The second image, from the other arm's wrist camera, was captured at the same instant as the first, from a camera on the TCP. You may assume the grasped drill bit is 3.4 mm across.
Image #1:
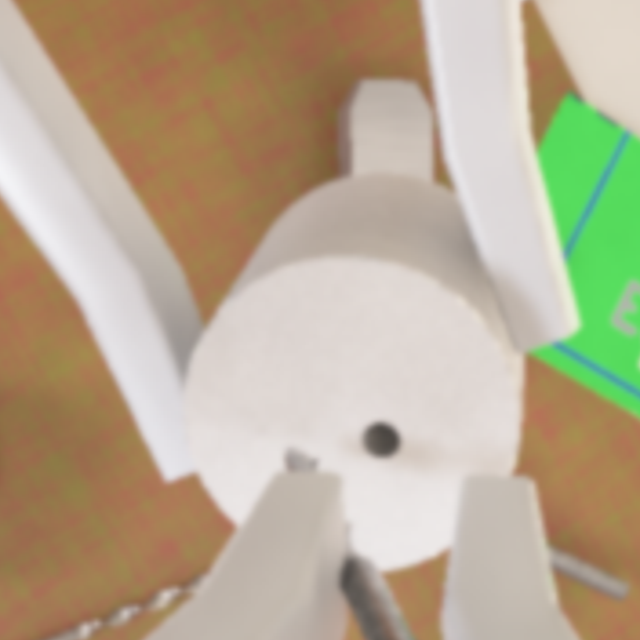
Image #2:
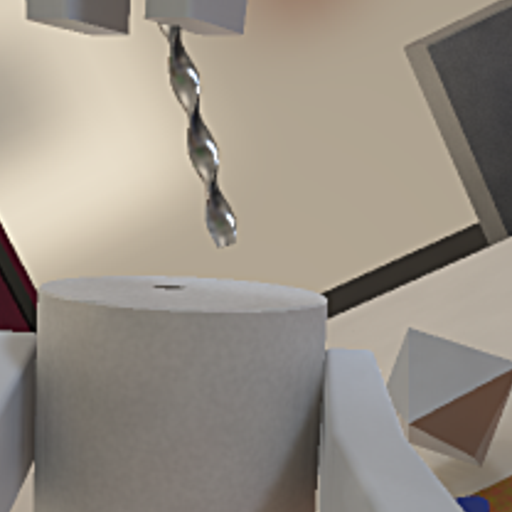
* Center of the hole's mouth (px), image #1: (381, 440)
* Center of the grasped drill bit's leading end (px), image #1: (299, 457)
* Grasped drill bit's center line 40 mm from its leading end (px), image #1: (382, 625)
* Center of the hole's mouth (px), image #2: (169, 287)
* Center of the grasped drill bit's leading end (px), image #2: (226, 245)
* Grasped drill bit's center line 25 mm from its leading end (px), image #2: (174, 39)
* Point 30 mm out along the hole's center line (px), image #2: (178, 35)
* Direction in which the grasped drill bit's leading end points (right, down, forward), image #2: [0.24, 0.97, 0.06]
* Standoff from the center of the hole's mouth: 5.6 mm
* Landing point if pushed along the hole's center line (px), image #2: (224, 292)
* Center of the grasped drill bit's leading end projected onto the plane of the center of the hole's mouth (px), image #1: (307, 437)
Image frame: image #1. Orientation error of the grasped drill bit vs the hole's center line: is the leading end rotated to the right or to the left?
Left
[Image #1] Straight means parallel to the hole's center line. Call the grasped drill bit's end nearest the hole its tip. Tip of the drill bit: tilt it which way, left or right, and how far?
16° to the right
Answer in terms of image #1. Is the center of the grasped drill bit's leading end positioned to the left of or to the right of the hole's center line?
Left
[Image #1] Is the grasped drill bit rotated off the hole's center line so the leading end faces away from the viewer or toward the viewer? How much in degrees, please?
Away, 8°
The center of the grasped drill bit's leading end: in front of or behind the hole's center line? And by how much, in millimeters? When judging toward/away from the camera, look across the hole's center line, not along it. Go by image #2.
In front, 3.5 mm
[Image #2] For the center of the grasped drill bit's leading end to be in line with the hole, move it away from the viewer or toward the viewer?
Away
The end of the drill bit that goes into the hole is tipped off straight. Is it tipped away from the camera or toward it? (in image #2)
toward
